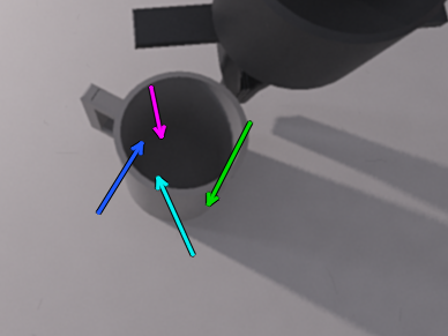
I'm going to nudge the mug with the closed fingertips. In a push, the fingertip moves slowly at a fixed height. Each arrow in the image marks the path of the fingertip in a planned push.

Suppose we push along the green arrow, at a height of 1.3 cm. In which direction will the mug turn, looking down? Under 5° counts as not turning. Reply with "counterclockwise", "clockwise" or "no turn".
clockwise
